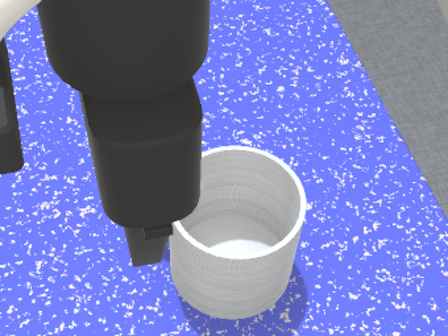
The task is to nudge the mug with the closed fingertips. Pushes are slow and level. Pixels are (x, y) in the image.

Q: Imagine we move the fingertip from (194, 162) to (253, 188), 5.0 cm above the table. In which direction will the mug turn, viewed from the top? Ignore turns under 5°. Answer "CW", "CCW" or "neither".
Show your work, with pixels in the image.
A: In the image, it goes mostly right.
The center of mass is at (225, 236). Projected to the push's height, it's at (226, 224).
The push's line passes above the center of mass.
Pushing right, above the center of mass, turns it clockwise.
Answer: CW
